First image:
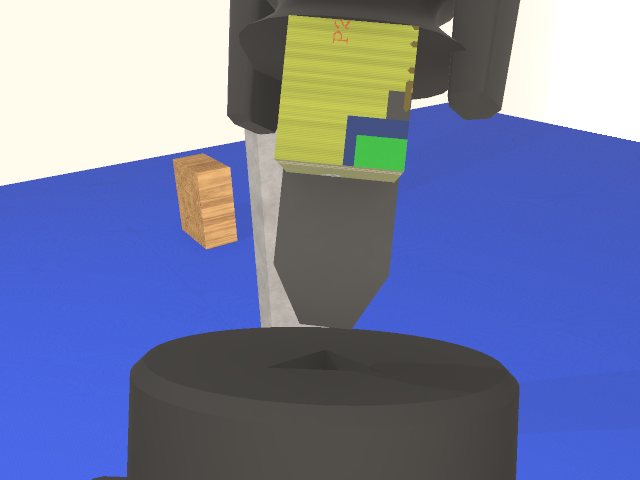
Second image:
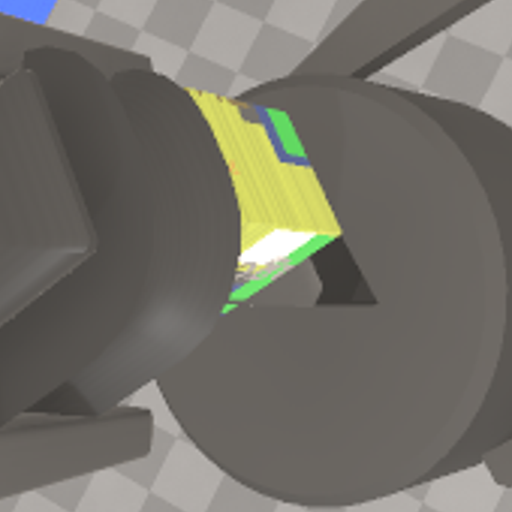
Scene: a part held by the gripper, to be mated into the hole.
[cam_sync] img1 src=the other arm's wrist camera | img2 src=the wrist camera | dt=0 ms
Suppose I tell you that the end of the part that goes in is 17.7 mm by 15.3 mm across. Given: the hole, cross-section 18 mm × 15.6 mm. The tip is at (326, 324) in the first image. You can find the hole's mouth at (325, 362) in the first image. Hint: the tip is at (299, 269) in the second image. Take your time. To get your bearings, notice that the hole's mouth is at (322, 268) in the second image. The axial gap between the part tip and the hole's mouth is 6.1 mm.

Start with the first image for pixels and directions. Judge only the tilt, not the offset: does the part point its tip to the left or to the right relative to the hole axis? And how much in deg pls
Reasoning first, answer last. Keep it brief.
Tip at (326, 324)
50 mm back along its center line: (357, 14)
If it were straight, that would be at (336, 12)
The difference has a component of 21.3 px to the right
At about 6.26 px/mm, that's 21.3 / 6.26 = 3.4 mm
Its rear end leans asin(3.4 / 50) = 4° that way, so its tip points to the left
Answer: Left, 4 degrees

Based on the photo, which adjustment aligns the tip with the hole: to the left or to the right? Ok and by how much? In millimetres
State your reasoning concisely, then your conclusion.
Tip at (326, 324), hole at (325, 362)
Gap along the axis ≈ 6.1 mm
Pushed straight in, it lands at (324, 362)
Its miss has a component of 0.3 px to the left
Scale that way ≈ 6.21 px/mm
Offset = 0.3 / 6.21 = 0.0 mm
Answer: 0.0 mm

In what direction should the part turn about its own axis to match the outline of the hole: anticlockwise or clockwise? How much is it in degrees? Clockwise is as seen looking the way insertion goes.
Anticlockwise, 2 degrees

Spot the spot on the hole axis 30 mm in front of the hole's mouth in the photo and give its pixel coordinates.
(331, 175)

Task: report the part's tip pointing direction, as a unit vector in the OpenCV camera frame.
[-0.10, 0.99, 0.01]

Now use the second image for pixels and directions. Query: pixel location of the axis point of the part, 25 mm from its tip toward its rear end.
(181, 260)

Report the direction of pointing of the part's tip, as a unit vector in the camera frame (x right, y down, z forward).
[0.64, 0.06, 0.76]

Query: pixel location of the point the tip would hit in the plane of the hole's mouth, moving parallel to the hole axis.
(322, 269)
